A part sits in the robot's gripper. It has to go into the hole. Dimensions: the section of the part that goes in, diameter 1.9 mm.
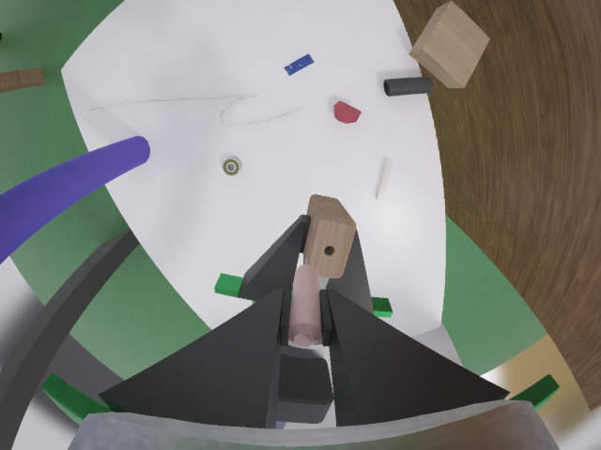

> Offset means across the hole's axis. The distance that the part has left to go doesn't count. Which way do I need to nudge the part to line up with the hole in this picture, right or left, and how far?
Right, 10.8 mm

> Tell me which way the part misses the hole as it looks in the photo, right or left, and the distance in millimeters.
Left, 10.8 millimeters

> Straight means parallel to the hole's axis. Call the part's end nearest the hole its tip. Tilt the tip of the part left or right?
Left

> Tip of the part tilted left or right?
Right

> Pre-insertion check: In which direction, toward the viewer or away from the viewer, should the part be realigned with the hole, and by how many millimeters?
Toward the viewer, 1.1 mm
